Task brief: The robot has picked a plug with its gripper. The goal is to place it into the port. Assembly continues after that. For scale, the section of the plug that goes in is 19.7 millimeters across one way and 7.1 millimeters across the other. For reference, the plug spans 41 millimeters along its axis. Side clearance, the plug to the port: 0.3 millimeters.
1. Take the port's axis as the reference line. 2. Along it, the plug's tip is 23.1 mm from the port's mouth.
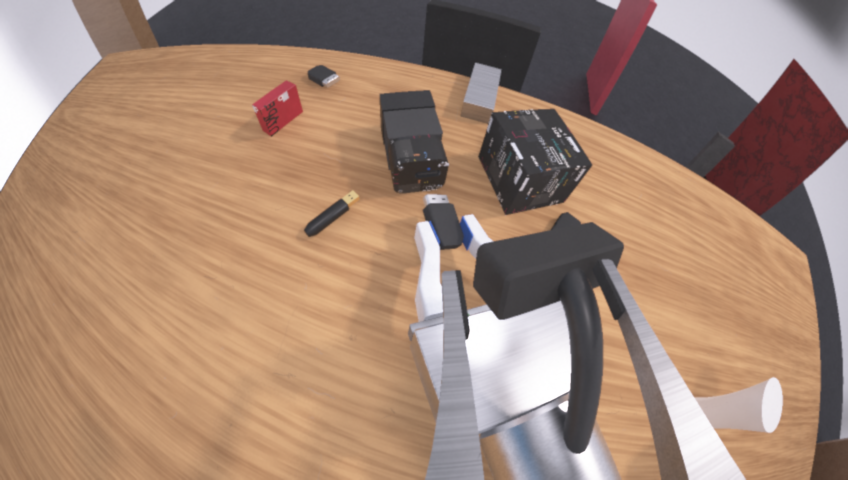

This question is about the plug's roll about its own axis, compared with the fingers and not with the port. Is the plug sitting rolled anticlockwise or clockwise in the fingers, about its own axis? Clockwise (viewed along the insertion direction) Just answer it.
Clockwise
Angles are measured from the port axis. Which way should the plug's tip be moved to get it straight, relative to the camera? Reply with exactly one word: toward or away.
away
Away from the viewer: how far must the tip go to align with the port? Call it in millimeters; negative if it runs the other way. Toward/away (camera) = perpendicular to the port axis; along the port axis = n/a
2
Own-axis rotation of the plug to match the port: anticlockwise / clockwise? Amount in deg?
23° anticlockwise
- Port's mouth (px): (427, 174)
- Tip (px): (434, 196)
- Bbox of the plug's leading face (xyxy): [421, 194, 447, 199]
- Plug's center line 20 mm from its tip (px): (442, 220)
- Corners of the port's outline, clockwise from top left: (415, 172), (441, 169), (439, 175), (414, 178)
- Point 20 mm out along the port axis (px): (433, 194)
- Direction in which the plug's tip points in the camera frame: [-0.25, -0.91, 0.32]
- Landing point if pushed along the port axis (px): (428, 172)
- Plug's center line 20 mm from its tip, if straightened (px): (440, 219)
